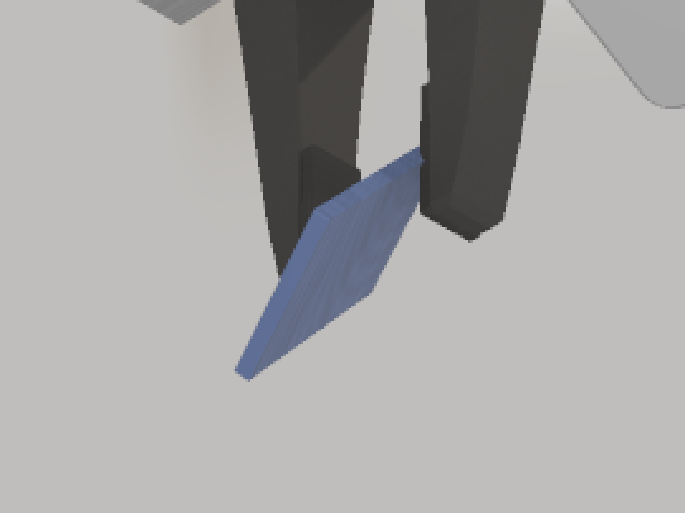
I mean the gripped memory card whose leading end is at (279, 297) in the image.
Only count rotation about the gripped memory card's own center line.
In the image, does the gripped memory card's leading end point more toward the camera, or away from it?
Toward
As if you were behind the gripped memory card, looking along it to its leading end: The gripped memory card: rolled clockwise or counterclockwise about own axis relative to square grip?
Clockwise
